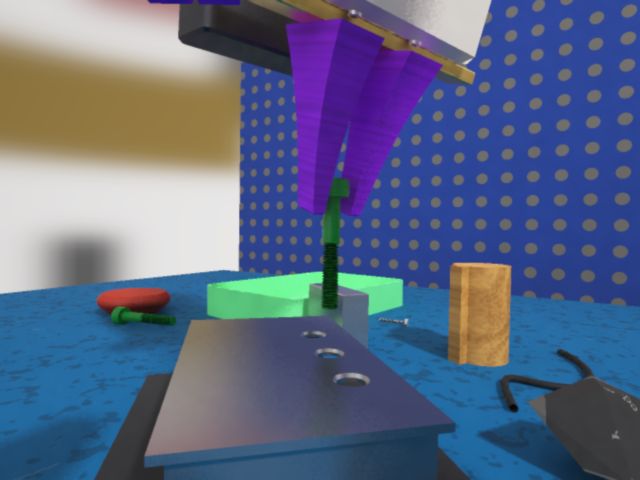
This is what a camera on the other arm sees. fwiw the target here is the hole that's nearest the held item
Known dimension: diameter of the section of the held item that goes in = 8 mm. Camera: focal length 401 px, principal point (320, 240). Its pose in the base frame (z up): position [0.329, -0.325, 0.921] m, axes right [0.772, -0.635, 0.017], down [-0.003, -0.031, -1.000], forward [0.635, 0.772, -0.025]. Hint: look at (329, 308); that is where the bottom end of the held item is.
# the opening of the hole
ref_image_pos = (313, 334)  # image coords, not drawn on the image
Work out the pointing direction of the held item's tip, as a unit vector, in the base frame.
[0.00, 0.00, -1.00]
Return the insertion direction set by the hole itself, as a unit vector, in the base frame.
[0.00, 0.00, -1.00]
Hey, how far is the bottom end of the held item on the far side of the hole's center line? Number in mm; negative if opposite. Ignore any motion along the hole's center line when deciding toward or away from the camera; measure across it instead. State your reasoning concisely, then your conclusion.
Tip at (329, 308), hole at (313, 334)
Gap along the axis ≈ 11.6 mm
Pushed straight in, it lands at (329, 333)
Its miss has a component of 1.0 px away from the camera
Scale that way ≈ 0.58 px/mm
Offset = 1.0 / 0.58 = 1.7 mm
Answer: 1.7
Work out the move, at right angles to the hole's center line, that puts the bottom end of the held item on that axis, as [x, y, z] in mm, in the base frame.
[-6.6, 3.2, 0.0]
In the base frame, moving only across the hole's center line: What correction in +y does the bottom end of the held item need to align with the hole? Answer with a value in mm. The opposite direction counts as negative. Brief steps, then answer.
Move right ≈ -7.1 mm, along [0.77, -0.64, 0.00]
Move away from the camera ≈ -1.7 mm, along [0.64, 0.77, 0.00]
y: -7.1 × -0.64 + -1.7 × 0.77 = 3.2 mm
Answer: 3.2
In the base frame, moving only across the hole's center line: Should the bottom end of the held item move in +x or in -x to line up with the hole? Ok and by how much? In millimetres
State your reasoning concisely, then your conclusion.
Move right ≈ -7.1 mm, along [0.77, -0.64, 0.00]
Move away from the camera ≈ -1.7 mm, along [0.64, 0.77, 0.00]
x: -7.1 × 0.77 + -1.7 × 0.64 = -6.6 mm
Answer: -x, 6.6 mm
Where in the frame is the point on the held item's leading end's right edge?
(338, 308)
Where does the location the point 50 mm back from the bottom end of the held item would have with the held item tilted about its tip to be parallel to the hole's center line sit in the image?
(331, 196)
